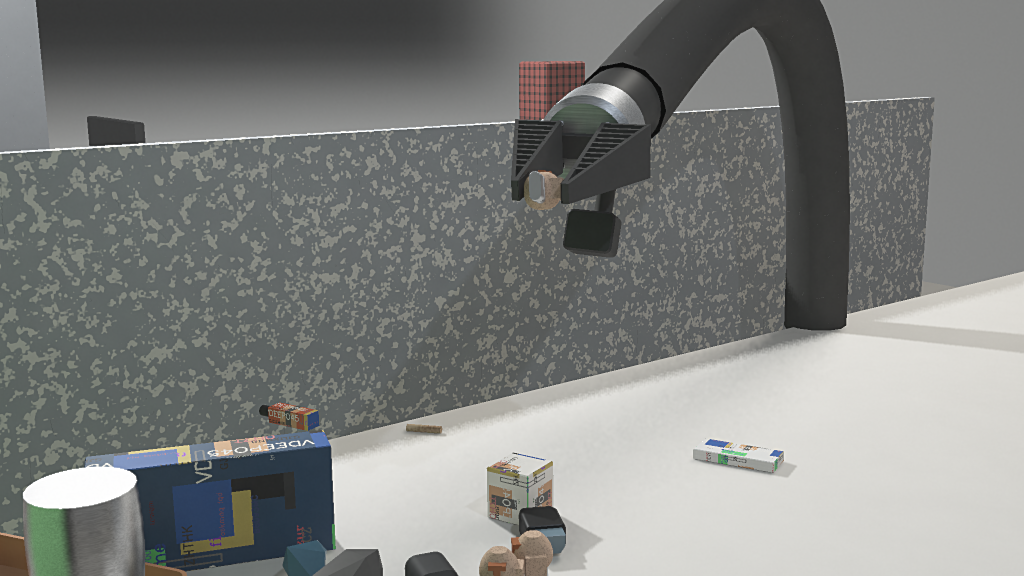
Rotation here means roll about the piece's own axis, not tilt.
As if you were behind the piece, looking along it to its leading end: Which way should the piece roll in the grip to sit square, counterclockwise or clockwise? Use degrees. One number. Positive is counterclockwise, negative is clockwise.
7
